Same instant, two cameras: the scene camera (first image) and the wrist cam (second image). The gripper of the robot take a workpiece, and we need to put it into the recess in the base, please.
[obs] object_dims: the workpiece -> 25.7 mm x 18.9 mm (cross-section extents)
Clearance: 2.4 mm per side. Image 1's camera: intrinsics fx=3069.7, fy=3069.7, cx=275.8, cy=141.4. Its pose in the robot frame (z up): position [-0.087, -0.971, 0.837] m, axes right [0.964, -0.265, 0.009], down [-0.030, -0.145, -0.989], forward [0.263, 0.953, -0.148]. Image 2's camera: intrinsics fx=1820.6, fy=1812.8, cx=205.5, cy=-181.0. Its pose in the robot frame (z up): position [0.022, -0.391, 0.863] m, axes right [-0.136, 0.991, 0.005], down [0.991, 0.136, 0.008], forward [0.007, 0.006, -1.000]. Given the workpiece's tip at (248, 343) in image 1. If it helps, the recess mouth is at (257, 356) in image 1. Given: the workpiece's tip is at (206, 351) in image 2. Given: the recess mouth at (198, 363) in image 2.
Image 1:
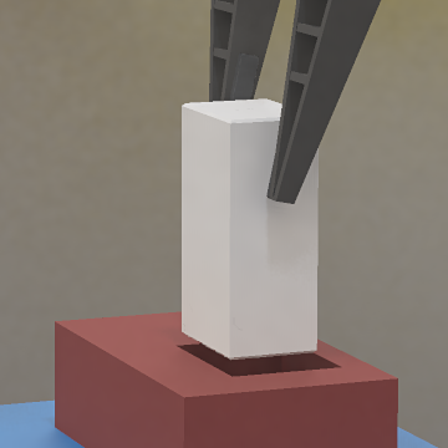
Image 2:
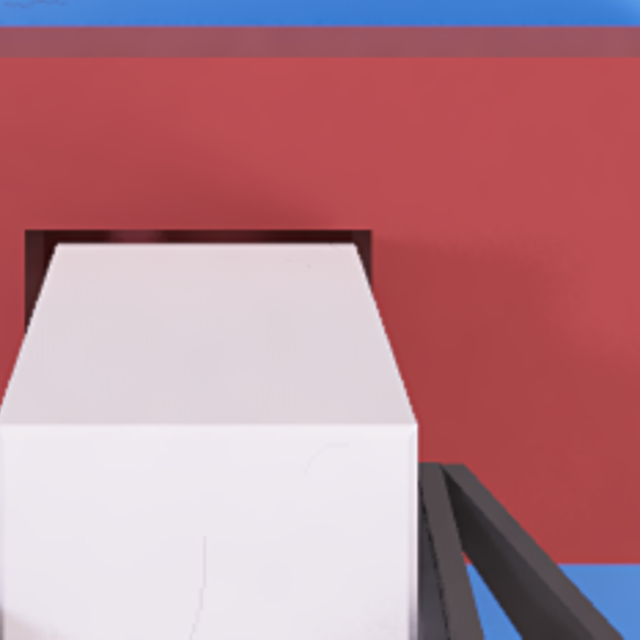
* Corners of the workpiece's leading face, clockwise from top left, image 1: (185, 334), (265, 328), (312, 352), (231, 359)
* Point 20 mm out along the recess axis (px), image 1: (258, 259)
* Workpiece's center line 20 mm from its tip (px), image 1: (248, 246)
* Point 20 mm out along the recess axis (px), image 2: (198, 442)
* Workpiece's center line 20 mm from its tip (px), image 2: (206, 428)
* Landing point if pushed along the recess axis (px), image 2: (205, 342)
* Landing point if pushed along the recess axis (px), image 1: (248, 356)

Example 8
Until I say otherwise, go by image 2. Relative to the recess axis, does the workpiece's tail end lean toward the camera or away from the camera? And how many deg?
0°

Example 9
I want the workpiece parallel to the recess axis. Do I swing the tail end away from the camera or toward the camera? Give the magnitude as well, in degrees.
0°

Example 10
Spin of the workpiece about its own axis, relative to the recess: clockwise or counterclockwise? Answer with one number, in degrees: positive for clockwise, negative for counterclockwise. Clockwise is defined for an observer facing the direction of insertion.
0

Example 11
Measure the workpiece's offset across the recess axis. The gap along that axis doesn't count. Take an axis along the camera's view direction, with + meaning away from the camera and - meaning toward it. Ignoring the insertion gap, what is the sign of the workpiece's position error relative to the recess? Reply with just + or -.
-

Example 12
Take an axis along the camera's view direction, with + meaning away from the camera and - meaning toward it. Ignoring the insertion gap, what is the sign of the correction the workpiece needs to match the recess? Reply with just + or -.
+

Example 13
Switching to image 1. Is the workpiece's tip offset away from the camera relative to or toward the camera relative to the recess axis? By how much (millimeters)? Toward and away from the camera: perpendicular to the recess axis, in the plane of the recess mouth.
0.1 mm toward

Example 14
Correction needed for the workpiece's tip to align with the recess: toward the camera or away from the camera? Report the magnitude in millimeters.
0.1 mm away

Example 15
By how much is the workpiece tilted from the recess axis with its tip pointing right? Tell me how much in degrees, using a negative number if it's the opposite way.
0
